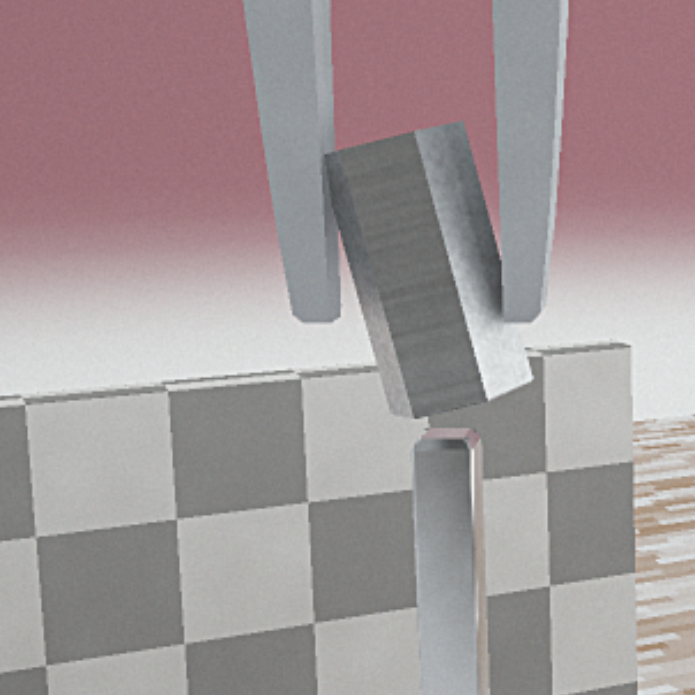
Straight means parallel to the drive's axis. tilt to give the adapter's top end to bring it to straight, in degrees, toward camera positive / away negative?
+4.3°

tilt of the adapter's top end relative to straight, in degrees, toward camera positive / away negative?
-4.3°

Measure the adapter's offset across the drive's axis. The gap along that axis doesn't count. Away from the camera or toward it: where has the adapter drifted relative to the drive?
Toward it

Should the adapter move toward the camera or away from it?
away

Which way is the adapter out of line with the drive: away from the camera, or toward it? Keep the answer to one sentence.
It is out of line toward the camera.

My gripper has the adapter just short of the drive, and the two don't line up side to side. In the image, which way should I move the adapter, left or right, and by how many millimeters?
Left, 3 mm

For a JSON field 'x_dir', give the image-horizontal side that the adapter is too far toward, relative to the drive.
right

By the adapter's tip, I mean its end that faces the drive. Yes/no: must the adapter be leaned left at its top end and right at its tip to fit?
no

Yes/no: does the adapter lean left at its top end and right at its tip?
yes

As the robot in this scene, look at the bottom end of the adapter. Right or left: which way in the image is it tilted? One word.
right
